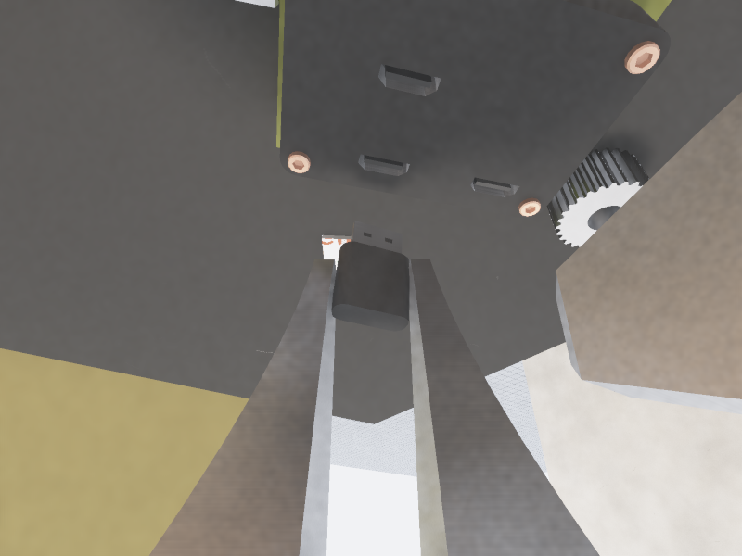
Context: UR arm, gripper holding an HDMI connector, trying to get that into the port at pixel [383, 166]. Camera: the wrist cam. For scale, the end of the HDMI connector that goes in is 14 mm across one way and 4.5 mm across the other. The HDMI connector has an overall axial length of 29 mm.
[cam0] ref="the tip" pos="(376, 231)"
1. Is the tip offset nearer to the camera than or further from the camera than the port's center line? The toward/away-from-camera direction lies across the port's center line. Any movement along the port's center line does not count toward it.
further
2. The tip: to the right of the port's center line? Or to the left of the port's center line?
left
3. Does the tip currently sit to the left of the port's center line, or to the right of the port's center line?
left
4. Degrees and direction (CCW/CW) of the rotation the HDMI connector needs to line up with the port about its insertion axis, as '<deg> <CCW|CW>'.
6 CCW
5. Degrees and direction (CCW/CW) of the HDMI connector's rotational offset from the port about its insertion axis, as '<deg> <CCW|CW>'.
6 CW
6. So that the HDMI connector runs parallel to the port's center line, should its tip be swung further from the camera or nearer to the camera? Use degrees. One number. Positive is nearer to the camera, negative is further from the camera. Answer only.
1
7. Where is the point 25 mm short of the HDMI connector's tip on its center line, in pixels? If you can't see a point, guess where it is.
(371, 305)
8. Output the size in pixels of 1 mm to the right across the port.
3.5
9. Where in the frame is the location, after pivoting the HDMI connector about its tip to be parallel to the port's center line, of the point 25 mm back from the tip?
(374, 305)
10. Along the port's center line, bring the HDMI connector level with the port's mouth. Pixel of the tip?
(377, 195)
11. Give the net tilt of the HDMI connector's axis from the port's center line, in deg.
2°
